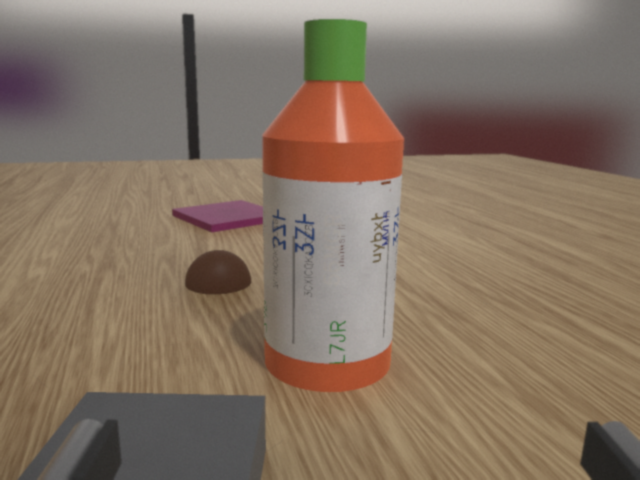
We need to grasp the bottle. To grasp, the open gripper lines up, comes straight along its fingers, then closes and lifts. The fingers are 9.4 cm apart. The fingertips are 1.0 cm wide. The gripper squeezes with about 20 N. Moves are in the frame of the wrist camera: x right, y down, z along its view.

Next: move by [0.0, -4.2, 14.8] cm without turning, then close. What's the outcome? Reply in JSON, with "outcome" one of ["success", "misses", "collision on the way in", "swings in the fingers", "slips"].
{"outcome": "success"}

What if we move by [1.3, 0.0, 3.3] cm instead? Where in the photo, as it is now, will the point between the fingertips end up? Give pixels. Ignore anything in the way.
[395, 394]

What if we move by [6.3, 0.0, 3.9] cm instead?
[571, 387]
